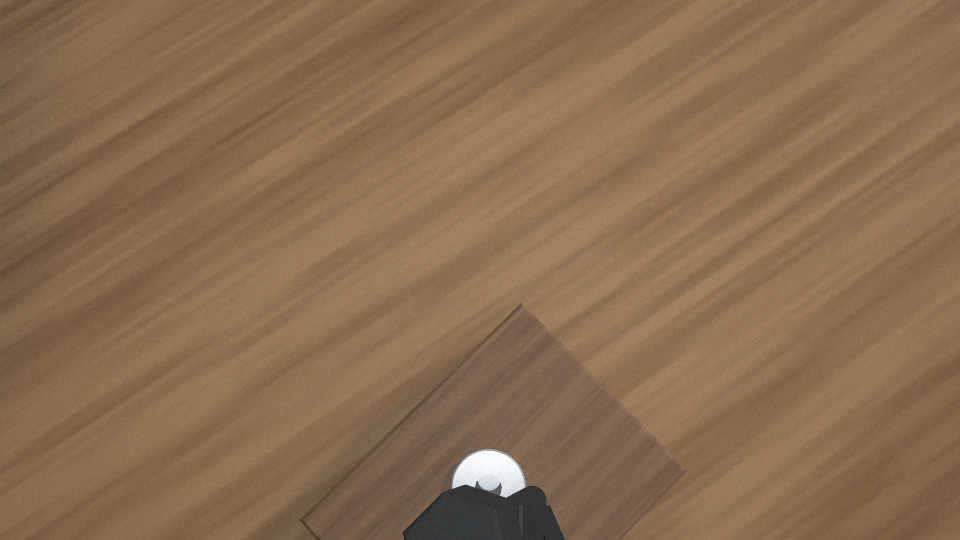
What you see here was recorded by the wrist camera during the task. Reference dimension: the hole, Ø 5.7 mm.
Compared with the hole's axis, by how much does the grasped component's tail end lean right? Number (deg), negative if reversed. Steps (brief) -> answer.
Leading end at (532,500)
30 mm back along its center line: (499,521)
If it were straight, that would be at (542,526)
The difference has a component of 42.6 px left
At about 6.85 px/mm, that's 42.6 / 6.85 = 6.2 mm
Its tail end leans asin(6.2 / 30) = 12° that way, so its leading end points right
Answer: -12

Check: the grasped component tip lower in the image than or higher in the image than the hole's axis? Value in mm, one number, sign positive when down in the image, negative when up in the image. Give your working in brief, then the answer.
Leading end at (532,500), hole at (488,487)
Gap along the axis ≈ 22.7 mm
Pushed straight in, it lands at (527,487)
Its miss has a component of 0.9 px up in the image
Scale that way ≈ 4.84 px/mm
Offset = 0.9 / 4.84 = 0.2 mm
Answer: -0.2

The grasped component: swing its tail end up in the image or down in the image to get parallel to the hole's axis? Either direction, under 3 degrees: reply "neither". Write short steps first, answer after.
Leading end at (532,500)
30 mm back along its center line: (499,521)
If it were straight, that would be at (542,526)
The difference has a component of 3.4 px up in the image
At about 7.13 px/mm, that's 3.4 / 7.13 = 0.5 mm
Its tail end leans asin(0.5 / 30) = 1° that way, so its leading end points down in the image
Answer: neither

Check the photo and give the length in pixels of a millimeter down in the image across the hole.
4.8

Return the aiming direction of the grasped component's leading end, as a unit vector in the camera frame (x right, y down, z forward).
[0.23, 0.18, 0.96]

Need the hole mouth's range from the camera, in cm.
17.0 cm

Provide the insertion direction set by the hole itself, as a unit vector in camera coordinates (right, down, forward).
[0.02, 0.17, 0.98]
